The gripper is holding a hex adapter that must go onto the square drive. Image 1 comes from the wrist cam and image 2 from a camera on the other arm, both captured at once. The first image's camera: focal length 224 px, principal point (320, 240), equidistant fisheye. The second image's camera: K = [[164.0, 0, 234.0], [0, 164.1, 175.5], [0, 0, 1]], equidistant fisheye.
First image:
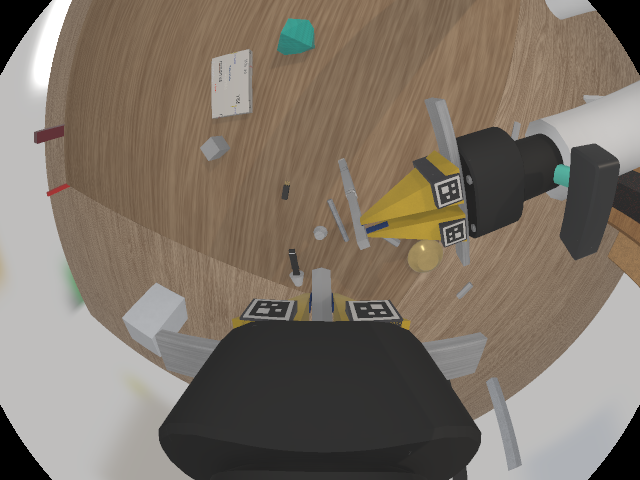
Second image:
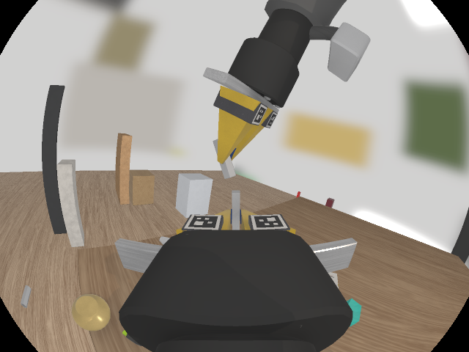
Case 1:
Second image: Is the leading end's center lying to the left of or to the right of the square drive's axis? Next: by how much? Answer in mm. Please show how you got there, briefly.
Leading end at (230, 176), square drive at (235, 191)
Gap along the axis ≈ 4.3 mm
Pushed straight on, it lands at (230, 181)
Its miss has a component of 5.2 px left
Scale that way ≈ 1.15 px/mm
Offset = 5.2 / 1.15 = 4.5 mm
Final answer: left, 4.5 mm
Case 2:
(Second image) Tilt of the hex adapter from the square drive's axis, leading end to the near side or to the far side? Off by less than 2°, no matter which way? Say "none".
near side
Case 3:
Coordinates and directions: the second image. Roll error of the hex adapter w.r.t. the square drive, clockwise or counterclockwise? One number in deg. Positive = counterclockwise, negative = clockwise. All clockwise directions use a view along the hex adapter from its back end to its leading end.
1
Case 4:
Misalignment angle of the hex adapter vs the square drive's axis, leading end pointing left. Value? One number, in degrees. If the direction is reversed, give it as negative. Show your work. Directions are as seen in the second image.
Leading end at (230, 176)
10 mm back along its center line: (227, 167)
If it were straight, that would be at (230, 166)
The difference has a component of 3.1 px left
At about 1.06 px/mm, that's 3.1 / 1.06 = 2.9 mm
Its back end leans asin(2.9 / 10) = 17° that way, so its leading end points right
Final answer: -17
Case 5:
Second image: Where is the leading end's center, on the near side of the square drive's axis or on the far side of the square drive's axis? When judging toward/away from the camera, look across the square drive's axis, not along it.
far side
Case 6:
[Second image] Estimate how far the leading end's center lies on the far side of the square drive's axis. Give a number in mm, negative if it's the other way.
30.6
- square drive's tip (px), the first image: (363, 244)
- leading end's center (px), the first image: (320, 272)
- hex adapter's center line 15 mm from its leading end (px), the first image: (321, 294)
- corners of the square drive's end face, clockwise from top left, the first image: (356, 242), (366, 238), (370, 246), (360, 250)
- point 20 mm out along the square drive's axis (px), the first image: (369, 267)
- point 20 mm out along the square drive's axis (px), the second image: (235, 166)
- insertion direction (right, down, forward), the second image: [0.00, 0.97, 0.23]
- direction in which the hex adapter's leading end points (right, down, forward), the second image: [0.30, 0.95, 0.10]
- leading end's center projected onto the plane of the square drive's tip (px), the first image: (320, 267)
